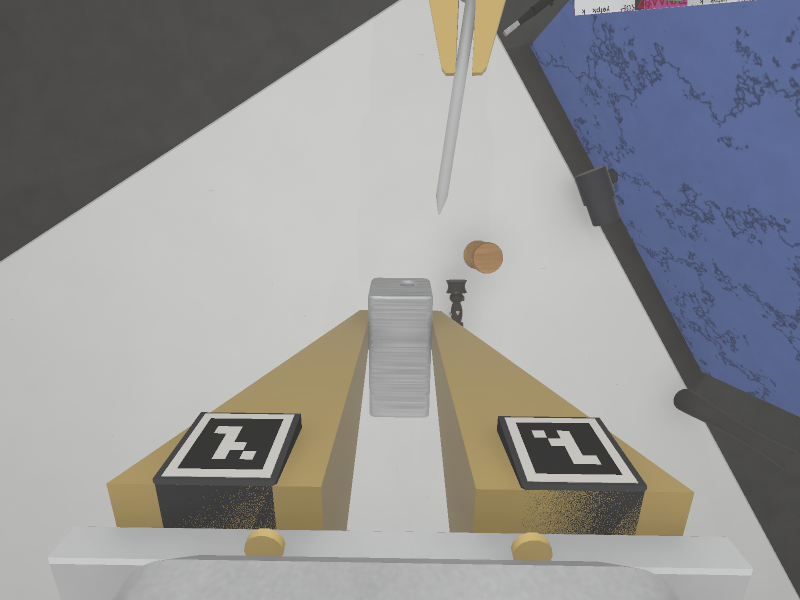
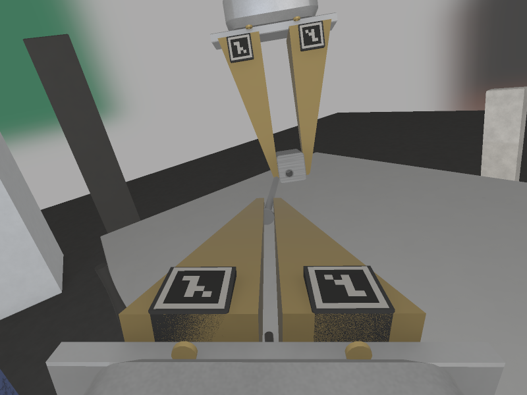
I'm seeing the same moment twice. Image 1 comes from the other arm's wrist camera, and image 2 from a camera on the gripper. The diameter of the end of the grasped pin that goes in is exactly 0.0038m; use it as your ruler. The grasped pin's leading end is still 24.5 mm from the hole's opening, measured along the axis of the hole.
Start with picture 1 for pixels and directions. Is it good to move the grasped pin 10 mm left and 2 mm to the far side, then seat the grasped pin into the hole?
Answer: Not yet. Tilt the grasped pin's tail end 7 deg left and 8 deg to the near side, pivoting on its leading end. Then make that move, and guide it straight in.
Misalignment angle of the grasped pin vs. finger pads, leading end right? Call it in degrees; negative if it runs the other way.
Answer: -7
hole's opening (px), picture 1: [407, 283]
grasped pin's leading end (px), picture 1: [438, 214]
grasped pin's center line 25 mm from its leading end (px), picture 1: [451, 134]
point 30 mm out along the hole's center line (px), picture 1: [408, 195]
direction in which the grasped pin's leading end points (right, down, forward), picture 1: [-0.14, 0.97, 0.18]
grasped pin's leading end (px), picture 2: [276, 176]
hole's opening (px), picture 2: [289, 173]
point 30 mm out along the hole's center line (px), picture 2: [292, 179]
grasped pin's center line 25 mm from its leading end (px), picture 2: [273, 189]
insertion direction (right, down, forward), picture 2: [0.03, -0.20, 0.98]
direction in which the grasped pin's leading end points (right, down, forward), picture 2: [0.13, -0.35, 0.93]
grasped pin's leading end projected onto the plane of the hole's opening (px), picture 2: [276, 171]
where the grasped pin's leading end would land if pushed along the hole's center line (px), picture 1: [436, 286]
